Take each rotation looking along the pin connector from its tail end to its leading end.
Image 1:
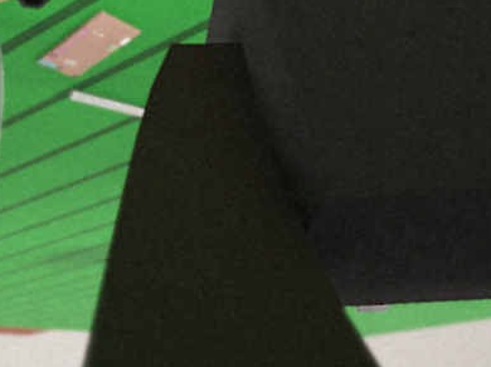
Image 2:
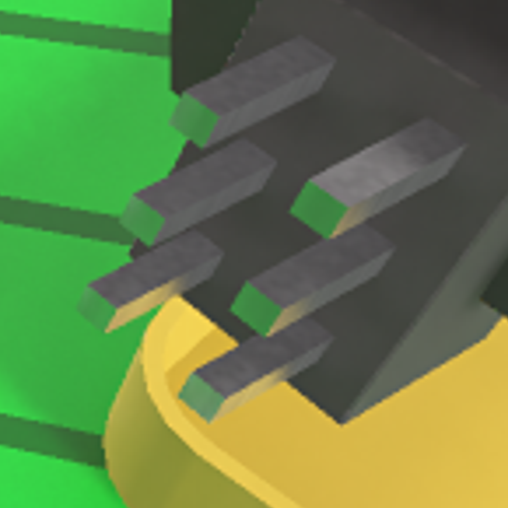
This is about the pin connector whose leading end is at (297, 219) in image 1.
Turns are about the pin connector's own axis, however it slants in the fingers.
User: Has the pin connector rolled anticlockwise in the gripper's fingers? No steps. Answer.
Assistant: Yes
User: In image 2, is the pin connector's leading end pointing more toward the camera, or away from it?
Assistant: Toward
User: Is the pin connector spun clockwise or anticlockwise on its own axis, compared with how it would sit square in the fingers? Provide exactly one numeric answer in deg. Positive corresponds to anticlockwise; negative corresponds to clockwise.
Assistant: 2
